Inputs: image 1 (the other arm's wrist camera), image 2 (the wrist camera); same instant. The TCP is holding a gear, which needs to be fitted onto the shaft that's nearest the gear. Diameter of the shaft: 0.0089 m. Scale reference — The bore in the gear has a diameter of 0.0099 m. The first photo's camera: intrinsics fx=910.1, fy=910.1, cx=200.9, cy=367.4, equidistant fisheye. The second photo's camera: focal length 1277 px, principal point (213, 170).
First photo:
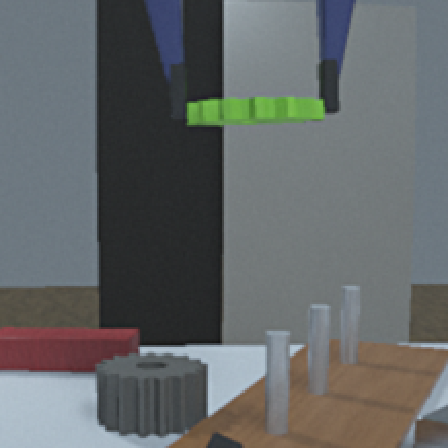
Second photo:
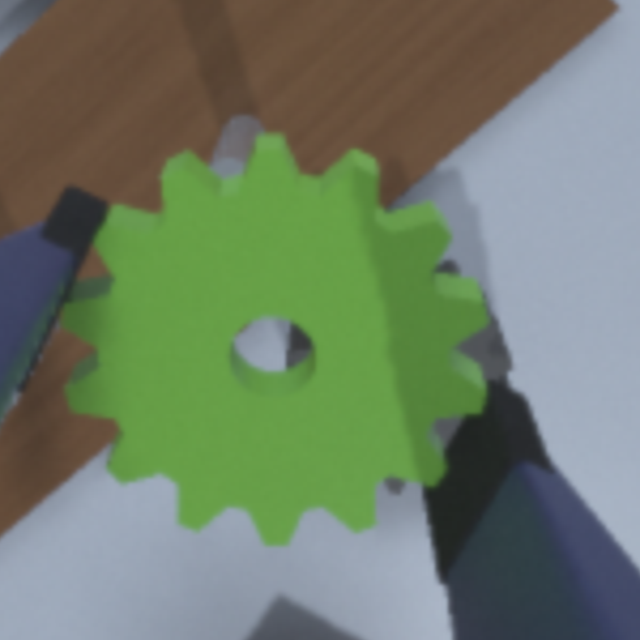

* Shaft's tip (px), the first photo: (278, 332)
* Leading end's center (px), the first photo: (255, 121)
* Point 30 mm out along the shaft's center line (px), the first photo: (279, 252)
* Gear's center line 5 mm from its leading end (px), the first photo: (254, 107)
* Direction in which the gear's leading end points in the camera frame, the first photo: [0.04, 0.98, 0.21]
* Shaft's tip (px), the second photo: (229, 182)
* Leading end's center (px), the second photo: (273, 332)
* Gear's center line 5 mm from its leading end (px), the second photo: (273, 350)
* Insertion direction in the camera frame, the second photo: [0.09, -0.24, 0.97]
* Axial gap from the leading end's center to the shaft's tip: 77.5 mm
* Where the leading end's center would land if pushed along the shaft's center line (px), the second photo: (293, 173)
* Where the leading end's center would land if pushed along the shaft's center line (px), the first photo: (253, 336)
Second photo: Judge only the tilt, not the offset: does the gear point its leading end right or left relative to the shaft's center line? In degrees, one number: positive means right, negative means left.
-1
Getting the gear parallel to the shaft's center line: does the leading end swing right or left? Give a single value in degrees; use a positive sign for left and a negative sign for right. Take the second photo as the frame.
-1
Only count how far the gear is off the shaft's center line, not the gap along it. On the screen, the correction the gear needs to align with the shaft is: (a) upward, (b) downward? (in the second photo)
(b) downward
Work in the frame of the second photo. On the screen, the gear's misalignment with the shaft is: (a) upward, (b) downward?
(a) upward
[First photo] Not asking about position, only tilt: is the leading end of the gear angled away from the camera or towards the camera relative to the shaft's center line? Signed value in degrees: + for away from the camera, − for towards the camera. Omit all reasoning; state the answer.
-1
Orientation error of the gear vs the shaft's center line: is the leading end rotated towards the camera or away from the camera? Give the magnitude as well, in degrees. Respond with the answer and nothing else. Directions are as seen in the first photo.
1° towards
